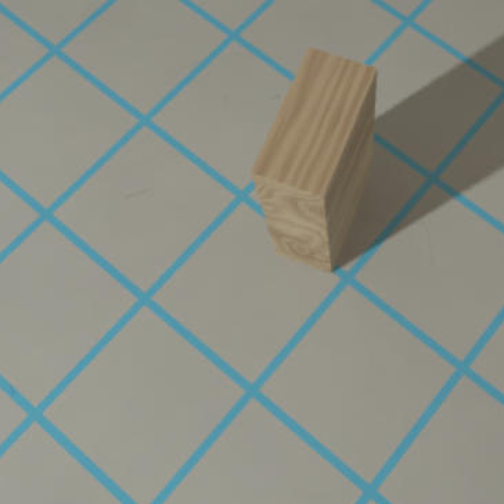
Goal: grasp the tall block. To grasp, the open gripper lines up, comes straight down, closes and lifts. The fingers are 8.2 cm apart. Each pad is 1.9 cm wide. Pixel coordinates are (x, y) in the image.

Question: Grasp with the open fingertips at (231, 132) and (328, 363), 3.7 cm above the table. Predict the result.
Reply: It slips out as the fingers close.
